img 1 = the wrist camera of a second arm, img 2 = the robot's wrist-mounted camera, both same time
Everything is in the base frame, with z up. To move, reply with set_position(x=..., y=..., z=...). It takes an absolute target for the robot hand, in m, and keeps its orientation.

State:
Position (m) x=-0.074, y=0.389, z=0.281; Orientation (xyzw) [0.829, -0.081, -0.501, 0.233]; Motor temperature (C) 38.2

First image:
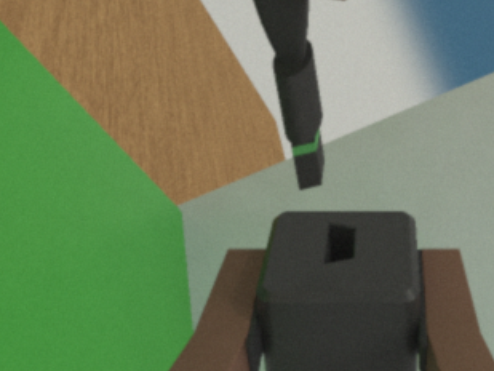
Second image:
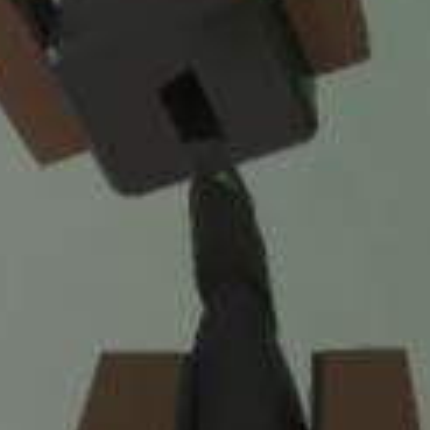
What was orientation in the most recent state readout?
[0.829, -0.081, -0.501, 0.233]

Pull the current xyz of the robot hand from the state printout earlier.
x=-0.074, y=0.389, z=0.281
